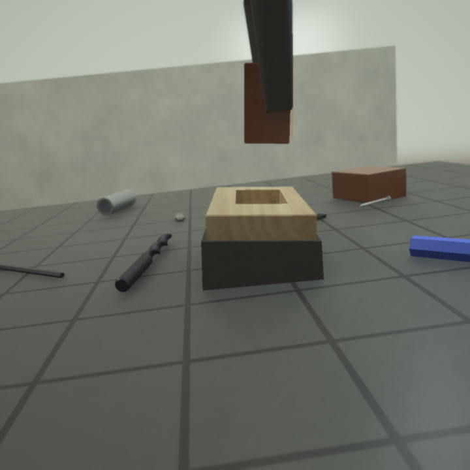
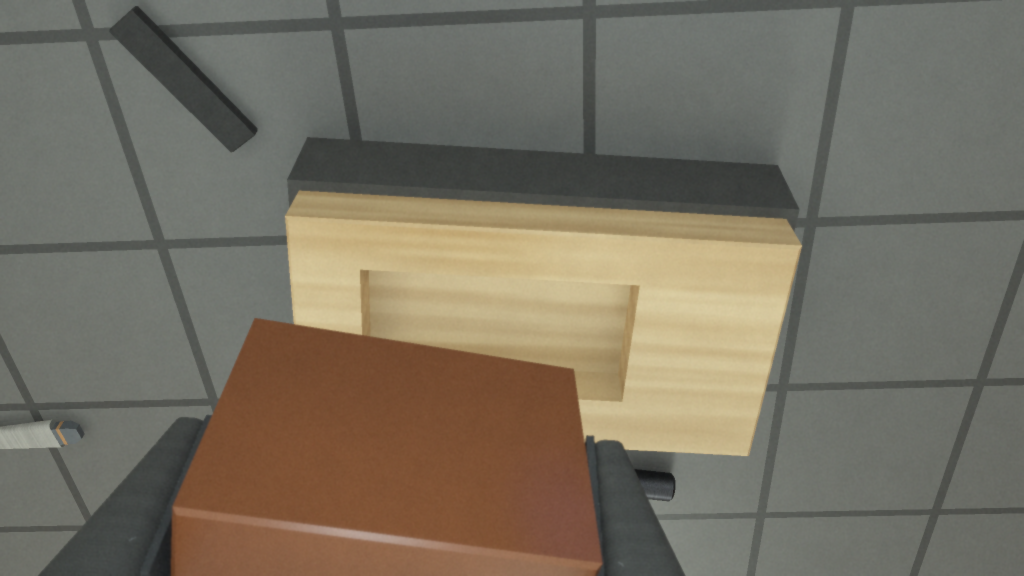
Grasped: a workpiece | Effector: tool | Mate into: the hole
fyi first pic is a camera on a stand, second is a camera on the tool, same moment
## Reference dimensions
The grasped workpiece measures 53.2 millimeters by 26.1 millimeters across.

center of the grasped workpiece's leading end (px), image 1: (270, 140)
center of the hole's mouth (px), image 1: (259, 196)
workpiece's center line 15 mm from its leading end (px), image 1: (270, 116)
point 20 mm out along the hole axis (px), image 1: (259, 163)
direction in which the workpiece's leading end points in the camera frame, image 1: [0.00, 0.96, 0.28]
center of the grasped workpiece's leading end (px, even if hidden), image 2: (406, 403)
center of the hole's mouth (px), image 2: (496, 338)
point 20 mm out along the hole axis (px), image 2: (493, 396)
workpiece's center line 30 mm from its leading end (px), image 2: (389, 532)
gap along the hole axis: 33.0 mm
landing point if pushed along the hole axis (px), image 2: (425, 304)
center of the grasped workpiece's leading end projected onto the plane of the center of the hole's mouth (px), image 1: (269, 192)
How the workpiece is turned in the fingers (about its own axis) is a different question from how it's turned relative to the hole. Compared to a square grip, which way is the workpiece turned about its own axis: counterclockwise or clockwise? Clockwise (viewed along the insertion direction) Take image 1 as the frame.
clockwise
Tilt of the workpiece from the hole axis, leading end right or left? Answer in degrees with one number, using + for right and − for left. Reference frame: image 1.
0
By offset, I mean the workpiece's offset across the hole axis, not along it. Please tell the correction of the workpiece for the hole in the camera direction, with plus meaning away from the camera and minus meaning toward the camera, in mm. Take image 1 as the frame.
-15.4 mm
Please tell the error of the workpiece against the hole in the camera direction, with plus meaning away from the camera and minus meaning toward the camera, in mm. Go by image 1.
+15.4 mm
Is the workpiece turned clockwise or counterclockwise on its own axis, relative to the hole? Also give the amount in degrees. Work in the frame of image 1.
clockwise, 9°
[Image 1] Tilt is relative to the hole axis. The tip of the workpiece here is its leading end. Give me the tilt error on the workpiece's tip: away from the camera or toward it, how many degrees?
Away from the camera, 2°
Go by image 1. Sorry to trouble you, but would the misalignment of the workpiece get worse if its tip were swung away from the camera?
Yes
